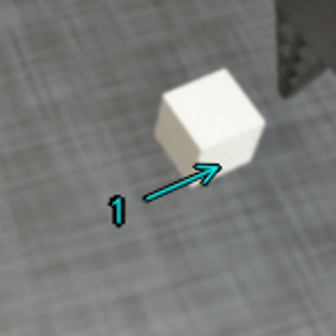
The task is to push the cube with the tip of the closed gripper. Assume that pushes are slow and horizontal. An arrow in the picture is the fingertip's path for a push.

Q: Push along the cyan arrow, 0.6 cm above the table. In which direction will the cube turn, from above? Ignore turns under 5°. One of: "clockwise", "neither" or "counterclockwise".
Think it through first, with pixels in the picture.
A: The push goes from (146, 198) to (216, 167).
In the picture, it goes mostly right.
The center of mass is at (207, 128). Projected to the push's height, it's at (203, 139).
The push's line passes below the center of mass.
Pushing right, below the center of mass, turns it counterclockwise.
Answer: counterclockwise
